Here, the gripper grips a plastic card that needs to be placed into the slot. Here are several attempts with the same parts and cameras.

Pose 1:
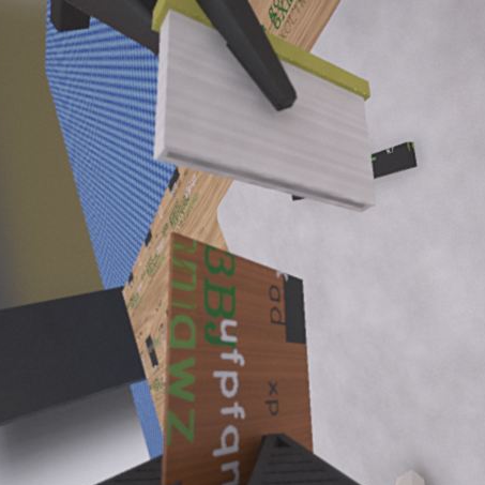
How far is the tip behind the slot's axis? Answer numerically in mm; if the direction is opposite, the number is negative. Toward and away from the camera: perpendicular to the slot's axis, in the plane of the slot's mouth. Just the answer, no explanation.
13
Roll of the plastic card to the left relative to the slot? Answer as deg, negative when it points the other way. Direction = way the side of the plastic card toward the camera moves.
-25
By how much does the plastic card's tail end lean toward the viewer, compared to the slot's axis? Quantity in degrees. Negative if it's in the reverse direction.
-1
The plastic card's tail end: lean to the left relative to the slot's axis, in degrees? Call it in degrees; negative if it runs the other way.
0
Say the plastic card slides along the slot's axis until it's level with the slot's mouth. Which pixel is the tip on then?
[248, 209]

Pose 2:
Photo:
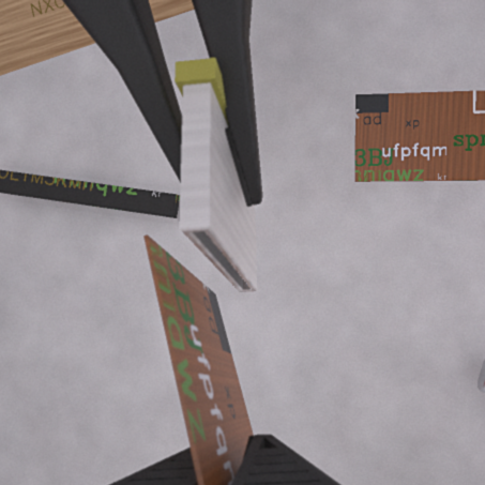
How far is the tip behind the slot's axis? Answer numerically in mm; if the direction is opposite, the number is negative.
0
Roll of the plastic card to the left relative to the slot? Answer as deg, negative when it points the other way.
0
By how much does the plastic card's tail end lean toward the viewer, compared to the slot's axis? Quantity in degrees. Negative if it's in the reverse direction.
5
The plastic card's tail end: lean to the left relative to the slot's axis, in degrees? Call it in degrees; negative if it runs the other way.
-14
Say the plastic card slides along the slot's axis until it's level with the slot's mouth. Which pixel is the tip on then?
[187, 268]
